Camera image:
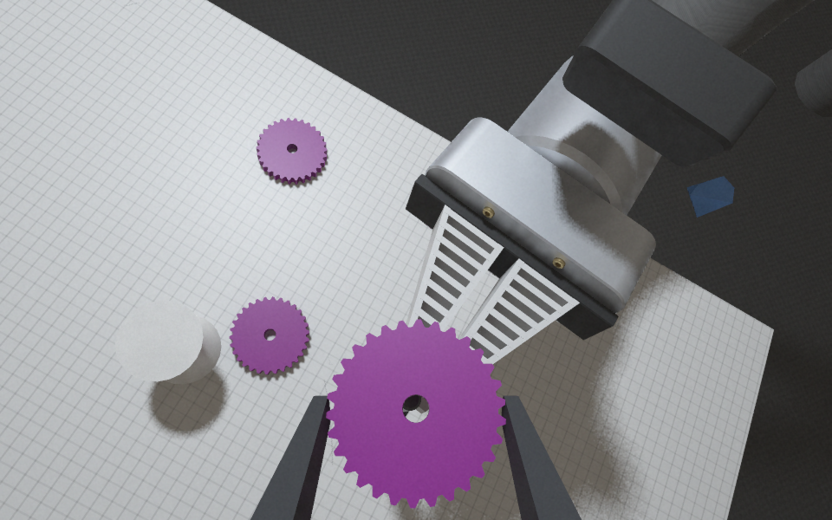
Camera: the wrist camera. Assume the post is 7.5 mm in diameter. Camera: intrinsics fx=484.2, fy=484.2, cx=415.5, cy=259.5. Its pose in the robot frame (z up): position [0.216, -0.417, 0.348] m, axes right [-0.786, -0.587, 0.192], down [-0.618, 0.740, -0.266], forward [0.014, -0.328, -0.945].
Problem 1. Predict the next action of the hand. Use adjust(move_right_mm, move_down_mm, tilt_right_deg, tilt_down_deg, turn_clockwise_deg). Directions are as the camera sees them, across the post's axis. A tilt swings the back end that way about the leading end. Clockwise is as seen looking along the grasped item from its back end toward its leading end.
adjust(-0.2, -3.4, 7, -1, 0)
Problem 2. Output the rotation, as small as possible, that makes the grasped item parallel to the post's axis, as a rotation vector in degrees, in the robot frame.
[5, -5, 0]
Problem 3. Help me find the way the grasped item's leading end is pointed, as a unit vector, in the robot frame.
[-0.17, -0.09, -0.98]
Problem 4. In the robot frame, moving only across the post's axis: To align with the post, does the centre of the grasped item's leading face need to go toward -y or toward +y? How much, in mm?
-y, 3 mm
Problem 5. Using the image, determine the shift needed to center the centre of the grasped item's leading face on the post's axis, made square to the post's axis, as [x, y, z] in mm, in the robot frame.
[2.1, -2.6, -0.2]
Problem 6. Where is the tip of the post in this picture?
[410, 398]
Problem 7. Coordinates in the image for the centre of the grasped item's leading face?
[415, 408]
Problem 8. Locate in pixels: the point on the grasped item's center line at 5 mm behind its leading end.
[415, 408]
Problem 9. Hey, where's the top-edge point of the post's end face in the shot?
[410, 390]
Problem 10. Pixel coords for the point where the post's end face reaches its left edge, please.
[401, 398]
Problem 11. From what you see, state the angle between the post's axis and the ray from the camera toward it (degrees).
7°
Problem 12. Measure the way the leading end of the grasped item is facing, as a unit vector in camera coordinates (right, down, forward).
[0.00, 0.30, 0.95]
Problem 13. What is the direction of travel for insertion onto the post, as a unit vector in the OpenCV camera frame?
[-0.13, 0.31, 0.94]
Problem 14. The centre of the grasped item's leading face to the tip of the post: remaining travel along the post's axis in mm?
Unclear when looking along the axis: roughly 7 to 24 mm. A side view would help.
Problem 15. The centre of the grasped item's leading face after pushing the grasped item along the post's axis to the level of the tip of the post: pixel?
[411, 409]
